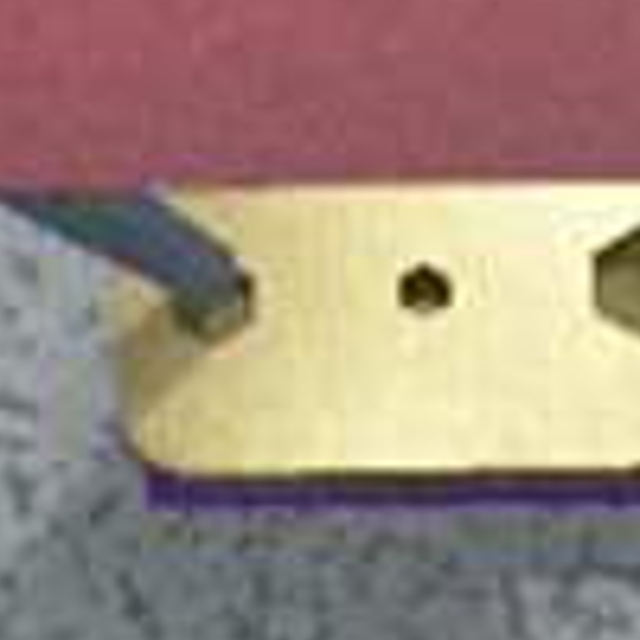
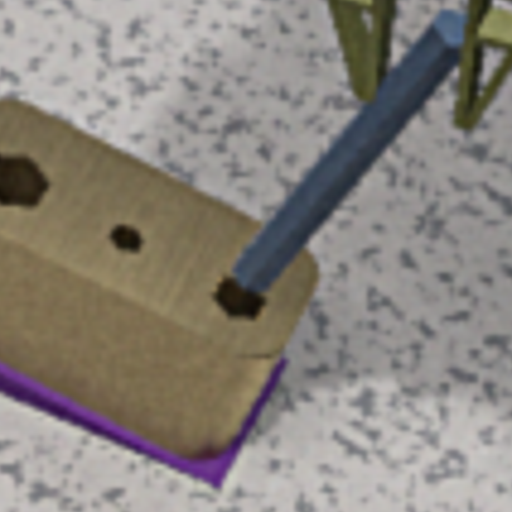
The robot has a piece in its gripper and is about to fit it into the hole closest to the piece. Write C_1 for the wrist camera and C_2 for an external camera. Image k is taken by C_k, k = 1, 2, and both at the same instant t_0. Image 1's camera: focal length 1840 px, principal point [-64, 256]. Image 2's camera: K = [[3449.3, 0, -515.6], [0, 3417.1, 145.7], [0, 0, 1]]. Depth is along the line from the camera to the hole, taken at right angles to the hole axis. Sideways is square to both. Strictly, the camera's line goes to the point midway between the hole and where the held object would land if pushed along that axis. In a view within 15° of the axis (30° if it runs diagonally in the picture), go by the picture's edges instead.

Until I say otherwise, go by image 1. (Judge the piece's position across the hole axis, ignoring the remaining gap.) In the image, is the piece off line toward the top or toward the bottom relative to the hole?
Toward the top
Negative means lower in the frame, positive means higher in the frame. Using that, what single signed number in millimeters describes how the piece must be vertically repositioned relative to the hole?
-2 mm
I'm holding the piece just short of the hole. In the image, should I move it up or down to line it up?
down
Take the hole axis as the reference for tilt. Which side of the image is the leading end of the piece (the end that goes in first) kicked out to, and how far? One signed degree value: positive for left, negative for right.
-7.8°
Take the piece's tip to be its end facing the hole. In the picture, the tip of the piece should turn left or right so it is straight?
left
